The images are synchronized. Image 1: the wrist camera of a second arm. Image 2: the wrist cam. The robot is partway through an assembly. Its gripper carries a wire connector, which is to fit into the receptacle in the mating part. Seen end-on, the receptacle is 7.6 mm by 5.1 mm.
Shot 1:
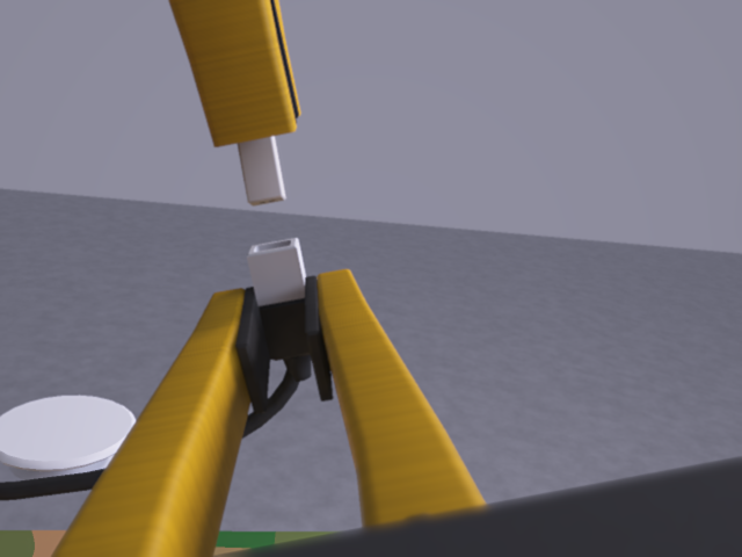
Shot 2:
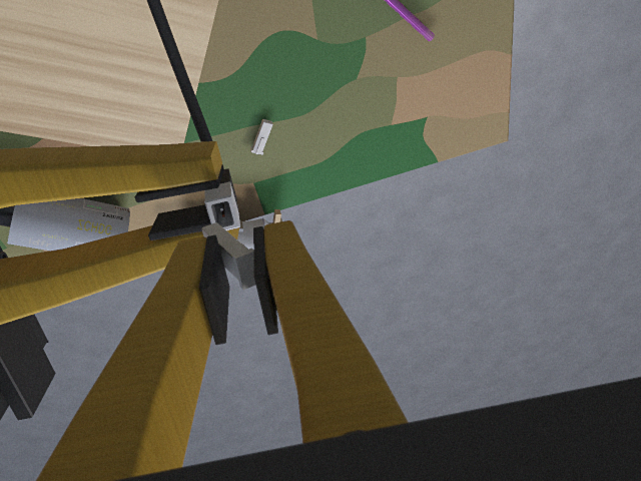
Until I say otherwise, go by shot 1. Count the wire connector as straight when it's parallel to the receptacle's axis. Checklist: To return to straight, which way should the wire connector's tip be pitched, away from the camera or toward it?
The tip should be pitched 20° away from the camera.

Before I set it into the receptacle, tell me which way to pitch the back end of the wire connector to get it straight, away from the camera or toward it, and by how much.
Toward the camera by 20°

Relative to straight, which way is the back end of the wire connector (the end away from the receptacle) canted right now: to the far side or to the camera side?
Far side

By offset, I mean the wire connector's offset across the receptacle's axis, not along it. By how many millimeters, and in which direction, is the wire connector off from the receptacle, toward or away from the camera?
3.6 mm toward the camera

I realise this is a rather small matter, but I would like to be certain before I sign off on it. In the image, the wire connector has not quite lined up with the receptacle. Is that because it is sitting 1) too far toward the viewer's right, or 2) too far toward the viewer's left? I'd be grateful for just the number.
1

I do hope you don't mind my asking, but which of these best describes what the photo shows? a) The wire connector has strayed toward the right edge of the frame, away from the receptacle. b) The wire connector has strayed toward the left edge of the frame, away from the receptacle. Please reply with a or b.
a

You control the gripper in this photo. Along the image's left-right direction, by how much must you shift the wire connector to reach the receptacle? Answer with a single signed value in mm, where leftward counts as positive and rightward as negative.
+0.8 mm

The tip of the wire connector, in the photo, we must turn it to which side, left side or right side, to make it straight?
right

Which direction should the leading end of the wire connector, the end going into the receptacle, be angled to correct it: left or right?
right
